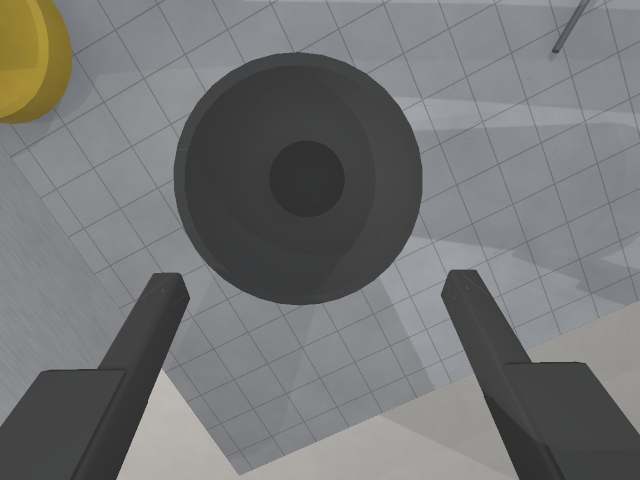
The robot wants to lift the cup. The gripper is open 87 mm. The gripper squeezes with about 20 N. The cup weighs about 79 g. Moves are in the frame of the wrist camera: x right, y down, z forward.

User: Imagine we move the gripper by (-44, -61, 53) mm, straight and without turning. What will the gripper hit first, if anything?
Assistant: The cup
